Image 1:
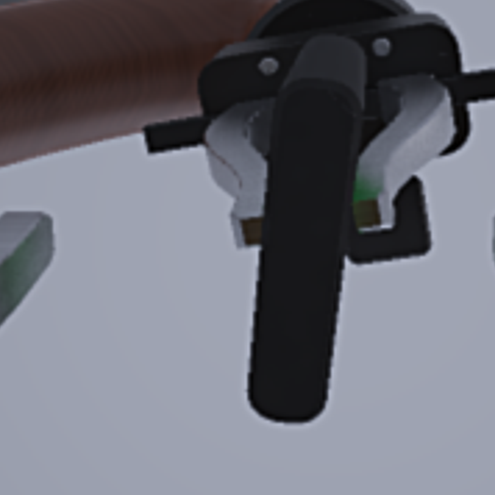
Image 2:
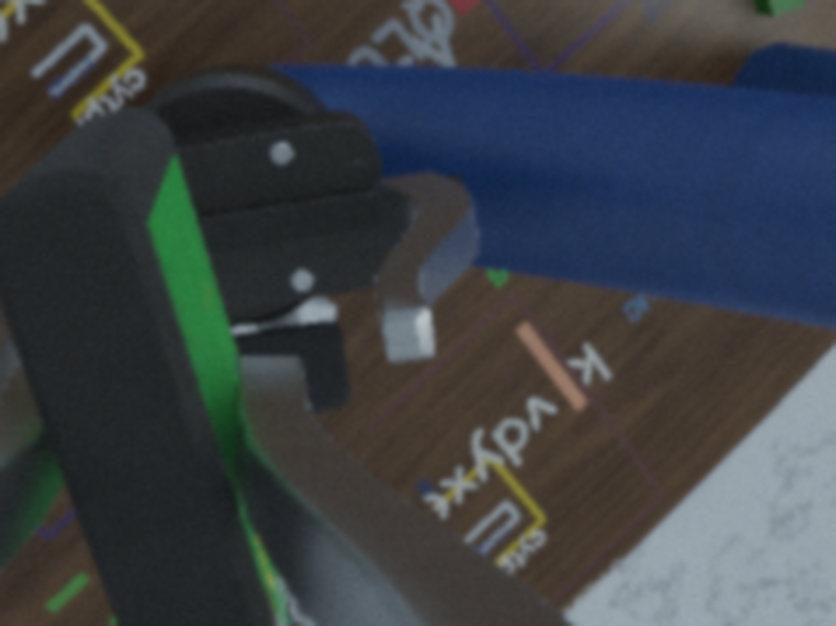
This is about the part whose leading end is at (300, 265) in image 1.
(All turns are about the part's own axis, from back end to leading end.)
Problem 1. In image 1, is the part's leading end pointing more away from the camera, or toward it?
Toward
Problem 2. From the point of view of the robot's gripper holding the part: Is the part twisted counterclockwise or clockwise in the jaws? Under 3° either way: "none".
Counterclockwise
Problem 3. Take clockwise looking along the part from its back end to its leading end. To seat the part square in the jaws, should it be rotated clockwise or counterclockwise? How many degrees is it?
Clockwise, 16°
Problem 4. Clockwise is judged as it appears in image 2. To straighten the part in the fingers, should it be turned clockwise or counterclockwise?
Clockwise
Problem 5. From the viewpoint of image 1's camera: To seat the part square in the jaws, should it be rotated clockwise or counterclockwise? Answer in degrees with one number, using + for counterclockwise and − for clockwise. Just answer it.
16
